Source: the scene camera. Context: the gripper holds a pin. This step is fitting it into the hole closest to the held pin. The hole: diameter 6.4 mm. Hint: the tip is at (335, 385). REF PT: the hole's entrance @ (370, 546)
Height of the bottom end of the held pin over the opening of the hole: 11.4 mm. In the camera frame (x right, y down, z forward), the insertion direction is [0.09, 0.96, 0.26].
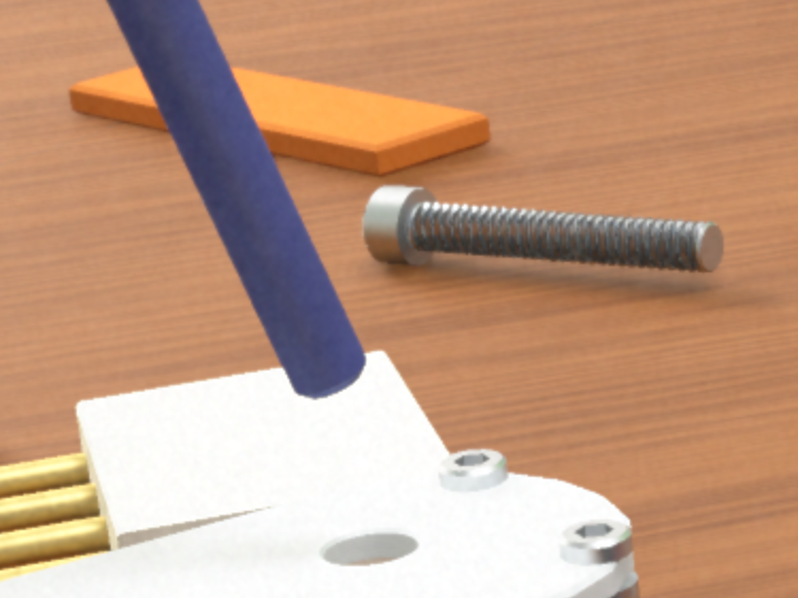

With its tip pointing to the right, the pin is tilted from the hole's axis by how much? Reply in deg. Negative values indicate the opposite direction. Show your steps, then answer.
Tip at (335, 385)
20 mm back along its center line: (206, 113)
If it were straight, that would be at (297, 88)
The difference has a component of 94.0 px to the left
At about 15.82 px/mm, that's 94.0 / 15.82 = 5.9 mm
Its top leans asin(5.9 / 20) = 17° that way, so its tip points to the right
So: 17
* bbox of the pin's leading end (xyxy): [308, 370, 361, 399]
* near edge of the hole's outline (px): (373, 563)
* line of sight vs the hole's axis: 70 degrees
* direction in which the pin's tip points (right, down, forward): [0.38, 0.88, 0.28]
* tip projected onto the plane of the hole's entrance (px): (355, 548)
